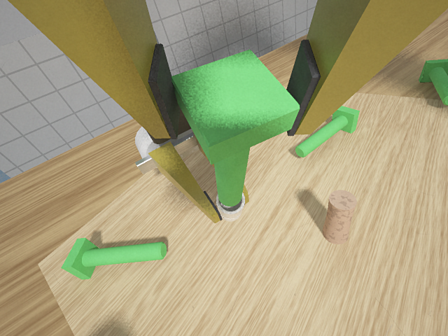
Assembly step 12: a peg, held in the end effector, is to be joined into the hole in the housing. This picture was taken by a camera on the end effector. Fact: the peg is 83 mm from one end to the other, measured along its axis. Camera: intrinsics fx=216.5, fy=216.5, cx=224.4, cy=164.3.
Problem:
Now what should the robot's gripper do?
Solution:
Tilt the peg's back end 5.9 degrees down in the image, pivoting on its tip. Move the peg 0.5 mm down in the image. Then guide it straight in.
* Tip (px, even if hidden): (229, 195)
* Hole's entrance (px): (230, 199)
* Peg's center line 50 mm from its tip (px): (230, 153)
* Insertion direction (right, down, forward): [0.02, 0.37, 0.93]
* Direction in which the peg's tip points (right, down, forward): [0.01, 0.46, 0.89]
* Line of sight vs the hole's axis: 12.7 degrees
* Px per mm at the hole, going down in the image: 1.5
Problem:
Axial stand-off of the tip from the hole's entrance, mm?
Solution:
Can't tell exactly when looking along the axis: about 0 to 13 mm. A side view would settle it.
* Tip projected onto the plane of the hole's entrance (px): (229, 198)
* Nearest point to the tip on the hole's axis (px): (230, 196)
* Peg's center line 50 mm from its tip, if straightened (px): (230, 165)
